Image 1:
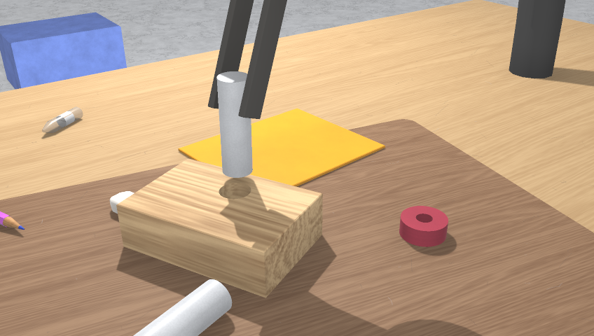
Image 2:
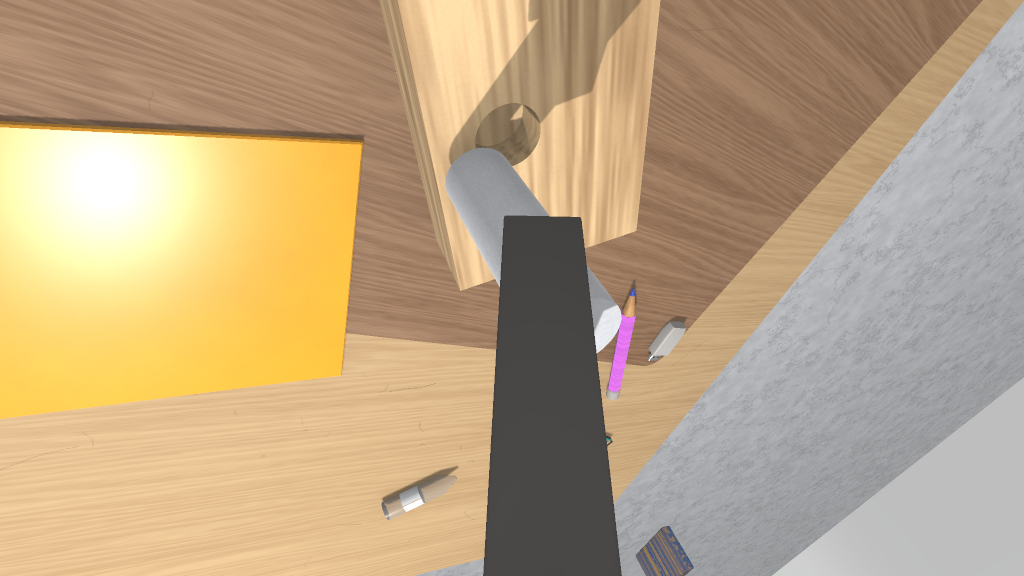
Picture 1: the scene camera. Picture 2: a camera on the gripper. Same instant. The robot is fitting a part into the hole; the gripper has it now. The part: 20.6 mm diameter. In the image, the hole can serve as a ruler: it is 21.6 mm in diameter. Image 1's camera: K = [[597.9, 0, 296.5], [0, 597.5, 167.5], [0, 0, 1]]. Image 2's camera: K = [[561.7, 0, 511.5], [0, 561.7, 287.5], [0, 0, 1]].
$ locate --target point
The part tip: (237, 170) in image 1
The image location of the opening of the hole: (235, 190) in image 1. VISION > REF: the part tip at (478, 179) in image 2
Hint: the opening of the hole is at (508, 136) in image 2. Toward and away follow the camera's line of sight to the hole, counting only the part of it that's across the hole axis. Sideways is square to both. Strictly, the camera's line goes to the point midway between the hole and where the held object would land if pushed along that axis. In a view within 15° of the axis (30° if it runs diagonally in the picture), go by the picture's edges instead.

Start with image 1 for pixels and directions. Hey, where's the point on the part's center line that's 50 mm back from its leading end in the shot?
(234, 102)
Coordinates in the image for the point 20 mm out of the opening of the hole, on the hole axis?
(233, 164)
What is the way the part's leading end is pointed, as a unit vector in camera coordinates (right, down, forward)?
[-0.01, 0.88, 0.48]
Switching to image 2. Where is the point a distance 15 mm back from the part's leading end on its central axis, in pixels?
(496, 206)
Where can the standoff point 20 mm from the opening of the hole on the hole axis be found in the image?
(534, 170)
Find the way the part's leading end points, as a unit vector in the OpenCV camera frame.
[-0.37, -0.64, 0.68]
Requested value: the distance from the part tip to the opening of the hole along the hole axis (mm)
7.6 mm
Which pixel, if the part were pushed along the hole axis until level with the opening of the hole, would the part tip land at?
(470, 166)
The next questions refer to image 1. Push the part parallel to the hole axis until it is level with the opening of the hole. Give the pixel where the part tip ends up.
(238, 180)
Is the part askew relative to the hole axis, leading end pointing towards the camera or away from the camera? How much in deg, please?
away, 1°
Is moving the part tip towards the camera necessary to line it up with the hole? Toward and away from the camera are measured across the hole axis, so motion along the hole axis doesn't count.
yes
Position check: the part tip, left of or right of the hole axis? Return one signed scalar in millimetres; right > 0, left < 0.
2.6
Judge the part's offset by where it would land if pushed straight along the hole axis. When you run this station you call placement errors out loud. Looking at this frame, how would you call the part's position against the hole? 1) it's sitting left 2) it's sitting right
2
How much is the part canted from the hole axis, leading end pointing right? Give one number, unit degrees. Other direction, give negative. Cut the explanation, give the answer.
-1
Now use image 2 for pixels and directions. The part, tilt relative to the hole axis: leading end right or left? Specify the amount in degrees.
left, 1°
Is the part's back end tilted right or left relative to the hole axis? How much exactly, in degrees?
right, 1°
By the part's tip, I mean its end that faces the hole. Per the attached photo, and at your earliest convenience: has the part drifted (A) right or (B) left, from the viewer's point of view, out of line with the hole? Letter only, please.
B
